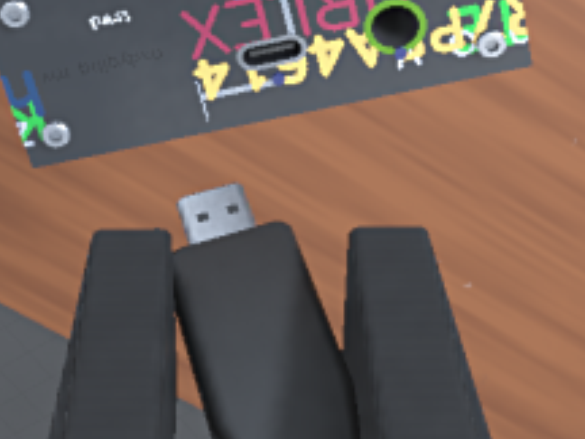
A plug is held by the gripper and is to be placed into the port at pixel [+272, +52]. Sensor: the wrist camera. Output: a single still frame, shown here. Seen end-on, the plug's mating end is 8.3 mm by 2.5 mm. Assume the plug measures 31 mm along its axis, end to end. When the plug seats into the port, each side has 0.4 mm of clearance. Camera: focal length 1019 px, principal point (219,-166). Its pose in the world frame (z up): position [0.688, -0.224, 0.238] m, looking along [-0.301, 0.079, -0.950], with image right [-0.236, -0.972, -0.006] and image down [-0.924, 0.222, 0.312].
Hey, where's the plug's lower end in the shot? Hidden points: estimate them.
(209,194)
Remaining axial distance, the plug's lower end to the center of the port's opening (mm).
30.7 mm
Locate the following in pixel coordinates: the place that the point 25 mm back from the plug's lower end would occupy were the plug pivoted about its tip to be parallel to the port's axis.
(205,362)
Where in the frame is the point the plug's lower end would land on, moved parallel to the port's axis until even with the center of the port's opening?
(212,60)
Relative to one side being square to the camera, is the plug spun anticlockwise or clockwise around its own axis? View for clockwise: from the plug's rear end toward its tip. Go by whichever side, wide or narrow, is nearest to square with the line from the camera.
clockwise
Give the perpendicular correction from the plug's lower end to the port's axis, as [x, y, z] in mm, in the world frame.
[-0.8, -8.9, 0.0]
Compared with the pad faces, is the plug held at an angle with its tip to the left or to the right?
left
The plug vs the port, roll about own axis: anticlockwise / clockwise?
clockwise
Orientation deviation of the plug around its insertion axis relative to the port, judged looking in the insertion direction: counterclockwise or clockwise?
clockwise
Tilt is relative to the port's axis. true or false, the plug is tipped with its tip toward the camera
true
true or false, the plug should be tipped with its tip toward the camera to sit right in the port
false
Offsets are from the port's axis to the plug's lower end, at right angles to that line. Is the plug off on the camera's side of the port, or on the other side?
the other side
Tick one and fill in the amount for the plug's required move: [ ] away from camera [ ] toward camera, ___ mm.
Toward camera, 1.0 mm
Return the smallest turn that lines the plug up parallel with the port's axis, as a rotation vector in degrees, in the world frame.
[-13, 24, 0]
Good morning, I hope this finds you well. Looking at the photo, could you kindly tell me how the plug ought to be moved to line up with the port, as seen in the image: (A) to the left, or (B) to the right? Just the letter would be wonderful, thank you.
B
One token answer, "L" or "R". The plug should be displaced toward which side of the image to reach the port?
R
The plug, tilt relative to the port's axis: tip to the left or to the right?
left
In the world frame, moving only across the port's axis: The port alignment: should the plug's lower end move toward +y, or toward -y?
-y
